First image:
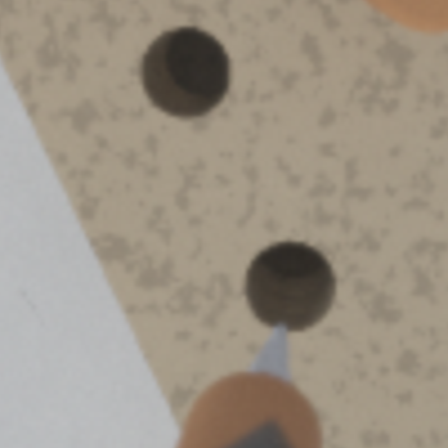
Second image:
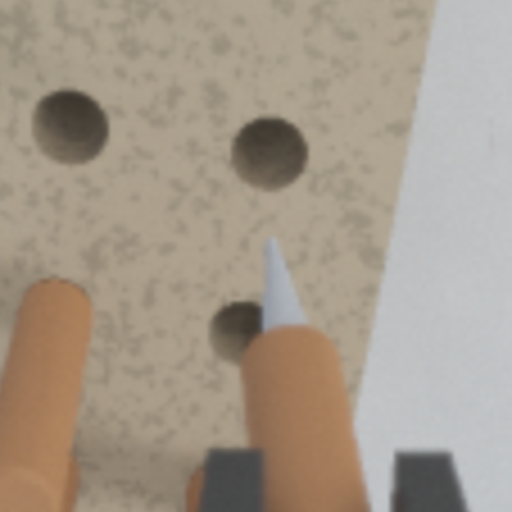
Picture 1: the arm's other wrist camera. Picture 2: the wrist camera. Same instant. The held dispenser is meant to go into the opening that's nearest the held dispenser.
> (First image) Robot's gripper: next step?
Swing the held dispenser's back end 2.5 degrees right, pivoting on its tip. Then guide it straight in.
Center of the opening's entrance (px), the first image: [290, 286]
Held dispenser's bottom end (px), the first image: [280, 331]
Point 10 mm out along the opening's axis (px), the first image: [288, 303]
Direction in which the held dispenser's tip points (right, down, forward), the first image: [0.07, -0.02, 1.00]
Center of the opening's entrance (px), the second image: [269, 154]
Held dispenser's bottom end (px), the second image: [271, 242]
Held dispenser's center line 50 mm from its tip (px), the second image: [300, 435]
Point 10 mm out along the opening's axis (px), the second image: [270, 180]
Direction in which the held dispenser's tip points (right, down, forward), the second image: [-0.06, -0.58, 0.81]
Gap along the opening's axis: 28.6 mm
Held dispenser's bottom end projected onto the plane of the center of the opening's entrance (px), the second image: [268, 161]
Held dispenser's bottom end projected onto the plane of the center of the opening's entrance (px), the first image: [285, 278]
